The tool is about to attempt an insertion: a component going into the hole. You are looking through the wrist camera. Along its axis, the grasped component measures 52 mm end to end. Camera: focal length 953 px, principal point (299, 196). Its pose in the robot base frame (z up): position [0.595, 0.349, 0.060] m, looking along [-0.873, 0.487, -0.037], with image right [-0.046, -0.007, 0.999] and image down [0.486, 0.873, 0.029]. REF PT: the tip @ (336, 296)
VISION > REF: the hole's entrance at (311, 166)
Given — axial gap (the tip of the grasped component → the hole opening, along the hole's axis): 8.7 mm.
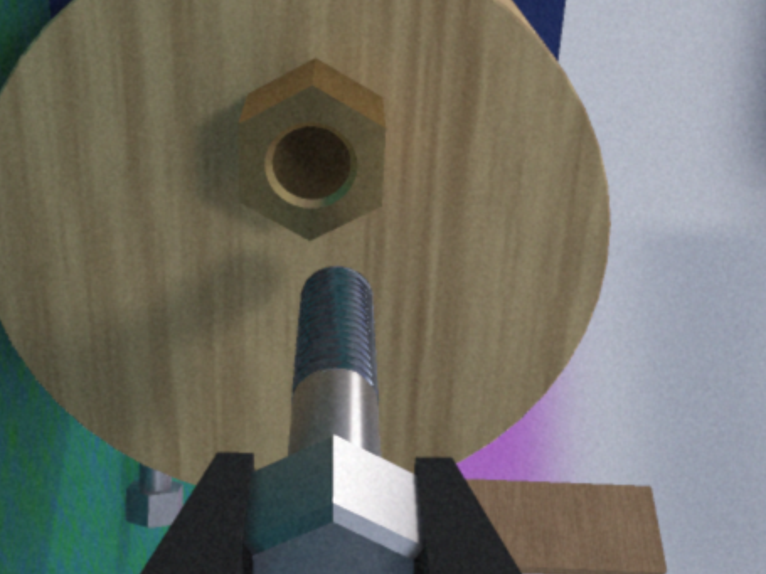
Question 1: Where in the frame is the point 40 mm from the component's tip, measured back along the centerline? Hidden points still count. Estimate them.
(333, 500)
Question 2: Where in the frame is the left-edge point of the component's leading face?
(301, 294)
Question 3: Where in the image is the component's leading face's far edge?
(334, 326)
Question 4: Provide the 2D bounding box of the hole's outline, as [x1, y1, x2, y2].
[272, 128, 350, 201]
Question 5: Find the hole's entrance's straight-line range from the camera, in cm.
13.1 cm
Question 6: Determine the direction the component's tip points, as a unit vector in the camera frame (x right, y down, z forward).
[0.04, -0.40, 0.92]
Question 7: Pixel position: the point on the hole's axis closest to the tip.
(308, 190)
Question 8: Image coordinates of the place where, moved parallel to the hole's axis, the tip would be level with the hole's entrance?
(336, 266)
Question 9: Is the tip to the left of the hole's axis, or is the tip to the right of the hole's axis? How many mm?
right, 4.4 mm
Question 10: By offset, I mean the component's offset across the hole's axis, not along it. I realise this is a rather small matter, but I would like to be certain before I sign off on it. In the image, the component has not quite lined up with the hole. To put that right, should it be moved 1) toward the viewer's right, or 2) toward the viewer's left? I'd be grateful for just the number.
2
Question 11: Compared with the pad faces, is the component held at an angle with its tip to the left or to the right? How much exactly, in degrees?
0.0 degrees
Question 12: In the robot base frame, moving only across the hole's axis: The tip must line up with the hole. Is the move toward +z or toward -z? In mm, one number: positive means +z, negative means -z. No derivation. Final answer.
-4.0
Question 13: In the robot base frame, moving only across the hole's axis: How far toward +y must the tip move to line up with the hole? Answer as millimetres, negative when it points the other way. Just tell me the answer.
-15.3
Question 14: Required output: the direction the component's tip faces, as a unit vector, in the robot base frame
[-1.00, 0.09, 0.00]
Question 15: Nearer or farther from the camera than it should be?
farther
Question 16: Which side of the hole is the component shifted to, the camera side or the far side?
The far side, 15.3 mm.
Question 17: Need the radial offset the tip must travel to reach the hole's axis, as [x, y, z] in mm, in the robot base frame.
[-1.5, -15.3, -4.0]
